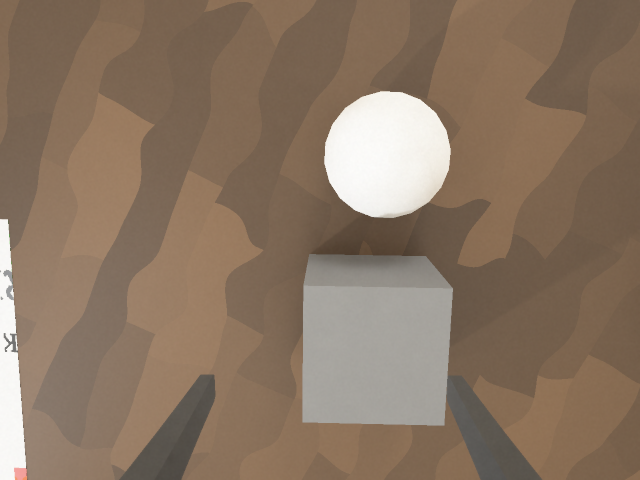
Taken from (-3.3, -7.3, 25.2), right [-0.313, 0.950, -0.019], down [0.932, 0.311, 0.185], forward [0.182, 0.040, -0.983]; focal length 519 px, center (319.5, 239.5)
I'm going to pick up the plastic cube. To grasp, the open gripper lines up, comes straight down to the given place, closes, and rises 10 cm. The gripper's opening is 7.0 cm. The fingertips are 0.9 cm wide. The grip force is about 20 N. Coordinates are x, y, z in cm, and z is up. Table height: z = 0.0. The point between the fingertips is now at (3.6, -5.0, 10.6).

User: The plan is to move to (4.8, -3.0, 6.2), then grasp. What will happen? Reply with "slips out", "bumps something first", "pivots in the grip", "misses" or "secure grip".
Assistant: misses

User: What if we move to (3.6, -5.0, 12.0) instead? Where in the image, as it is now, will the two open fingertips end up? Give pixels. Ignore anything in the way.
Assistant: (203, 408) and (459, 409)

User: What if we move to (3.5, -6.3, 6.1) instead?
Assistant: (208, 318) and (390, 319)

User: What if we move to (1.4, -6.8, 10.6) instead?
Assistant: (174, 301) and (413, 301)

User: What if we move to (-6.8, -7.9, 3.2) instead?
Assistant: (256, 53) and (430, 51)

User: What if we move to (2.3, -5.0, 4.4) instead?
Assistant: (255, 290) and (425, 290)

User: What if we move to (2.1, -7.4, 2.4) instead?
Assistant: (213, 256) and (369, 256)

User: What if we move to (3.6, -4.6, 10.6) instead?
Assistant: (228, 389) and (460, 390)

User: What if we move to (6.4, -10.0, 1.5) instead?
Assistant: (139, 318) and (284, 318)
